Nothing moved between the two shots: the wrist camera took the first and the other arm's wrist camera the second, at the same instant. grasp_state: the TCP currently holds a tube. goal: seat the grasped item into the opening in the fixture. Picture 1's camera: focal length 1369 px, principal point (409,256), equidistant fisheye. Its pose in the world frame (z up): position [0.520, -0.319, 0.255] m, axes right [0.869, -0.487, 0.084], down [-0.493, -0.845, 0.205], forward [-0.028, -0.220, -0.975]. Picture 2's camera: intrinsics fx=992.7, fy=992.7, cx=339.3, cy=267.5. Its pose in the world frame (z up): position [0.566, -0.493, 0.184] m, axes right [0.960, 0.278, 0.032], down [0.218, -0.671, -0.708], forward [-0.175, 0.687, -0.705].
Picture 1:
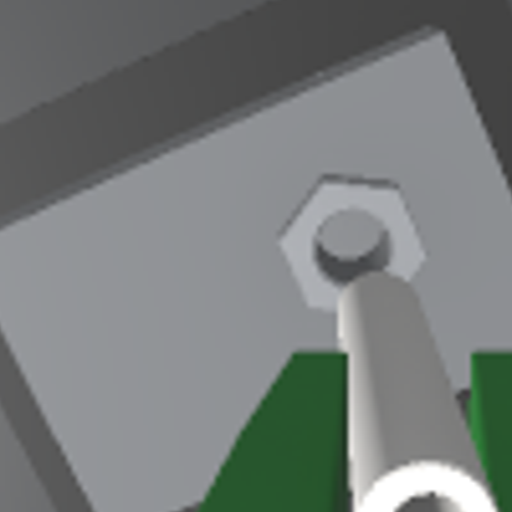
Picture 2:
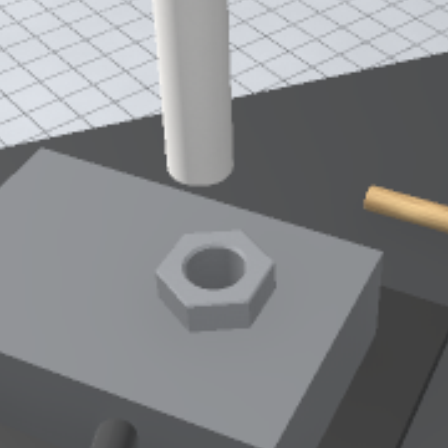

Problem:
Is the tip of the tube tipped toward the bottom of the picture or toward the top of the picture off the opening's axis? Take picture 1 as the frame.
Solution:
down
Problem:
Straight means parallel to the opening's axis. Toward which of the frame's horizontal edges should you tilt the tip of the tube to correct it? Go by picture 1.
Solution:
Toward the top edge
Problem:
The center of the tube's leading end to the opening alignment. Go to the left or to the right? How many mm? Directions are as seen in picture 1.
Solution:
left, 2.1 mm
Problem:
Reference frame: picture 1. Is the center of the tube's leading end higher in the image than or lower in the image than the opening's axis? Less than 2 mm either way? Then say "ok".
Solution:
lower
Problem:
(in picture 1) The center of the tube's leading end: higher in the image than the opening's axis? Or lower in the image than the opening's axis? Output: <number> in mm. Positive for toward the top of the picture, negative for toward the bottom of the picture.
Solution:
-3.1
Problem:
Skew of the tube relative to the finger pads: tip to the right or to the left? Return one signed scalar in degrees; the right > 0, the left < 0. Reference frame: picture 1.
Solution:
-4.0
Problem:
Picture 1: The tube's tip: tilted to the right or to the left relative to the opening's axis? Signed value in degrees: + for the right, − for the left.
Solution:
0.9
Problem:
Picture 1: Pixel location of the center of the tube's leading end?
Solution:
(379,312)
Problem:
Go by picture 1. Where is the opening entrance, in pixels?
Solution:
(354,249)
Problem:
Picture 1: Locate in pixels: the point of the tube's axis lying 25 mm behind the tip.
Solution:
(389,356)
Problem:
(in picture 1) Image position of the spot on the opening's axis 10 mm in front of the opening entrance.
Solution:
(357,262)
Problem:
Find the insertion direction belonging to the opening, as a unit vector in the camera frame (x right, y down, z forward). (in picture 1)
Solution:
[-0.08, -0.20, 0.98]
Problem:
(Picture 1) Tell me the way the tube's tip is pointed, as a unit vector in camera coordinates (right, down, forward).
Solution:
[-0.07, -0.17, 0.98]
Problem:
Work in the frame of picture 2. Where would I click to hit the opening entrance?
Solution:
(215,265)
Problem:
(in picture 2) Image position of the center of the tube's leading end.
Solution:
(200,165)
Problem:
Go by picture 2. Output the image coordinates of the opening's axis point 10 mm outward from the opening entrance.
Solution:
(212,229)
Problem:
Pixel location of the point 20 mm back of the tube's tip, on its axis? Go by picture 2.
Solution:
(194,68)
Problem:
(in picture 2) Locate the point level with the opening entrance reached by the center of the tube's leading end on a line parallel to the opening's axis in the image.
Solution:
(210,278)
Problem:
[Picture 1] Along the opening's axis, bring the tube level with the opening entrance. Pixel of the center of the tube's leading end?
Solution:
(367,268)
